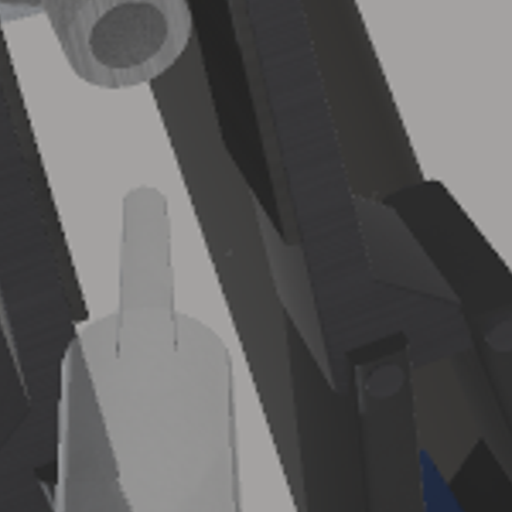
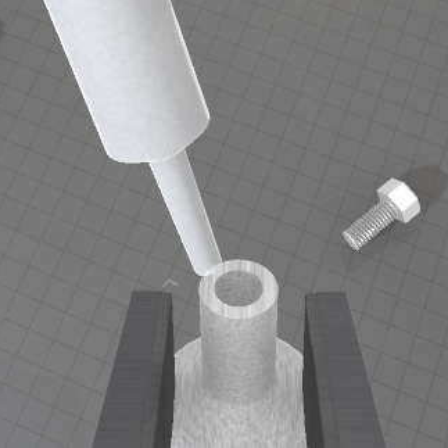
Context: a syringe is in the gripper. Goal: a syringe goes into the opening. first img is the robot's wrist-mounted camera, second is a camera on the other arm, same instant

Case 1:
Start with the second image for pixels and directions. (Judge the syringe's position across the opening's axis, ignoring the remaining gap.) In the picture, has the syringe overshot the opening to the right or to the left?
It has overshot to the left.
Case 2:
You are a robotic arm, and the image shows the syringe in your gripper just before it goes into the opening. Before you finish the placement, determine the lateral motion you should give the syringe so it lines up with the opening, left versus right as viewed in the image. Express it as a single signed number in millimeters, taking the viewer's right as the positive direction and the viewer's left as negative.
+4.5 mm
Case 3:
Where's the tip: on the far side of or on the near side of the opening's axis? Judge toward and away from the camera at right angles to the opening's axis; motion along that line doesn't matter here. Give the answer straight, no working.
Near side
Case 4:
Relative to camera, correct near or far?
Far
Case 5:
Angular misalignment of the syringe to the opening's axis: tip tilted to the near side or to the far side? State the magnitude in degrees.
7° to the near side
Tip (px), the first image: (145, 204)
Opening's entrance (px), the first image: (128, 35)
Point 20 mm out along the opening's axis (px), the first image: (194, 163)
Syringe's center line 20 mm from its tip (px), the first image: (146, 350)
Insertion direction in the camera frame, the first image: [-0.30, -0.55, 0.78]
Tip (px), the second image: (208, 266)
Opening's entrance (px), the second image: (238, 287)
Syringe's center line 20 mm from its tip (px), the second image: (164, 149)
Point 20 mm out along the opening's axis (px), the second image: (238, 191)
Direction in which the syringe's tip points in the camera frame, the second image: [0.29, 0.87, 0.39]
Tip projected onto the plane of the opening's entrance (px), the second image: (210, 331)
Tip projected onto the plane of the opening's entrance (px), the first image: (103, 116)
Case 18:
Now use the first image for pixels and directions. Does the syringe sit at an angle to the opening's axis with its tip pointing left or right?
Right
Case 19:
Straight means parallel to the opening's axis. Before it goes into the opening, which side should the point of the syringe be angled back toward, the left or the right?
It should be angled back toward the left.
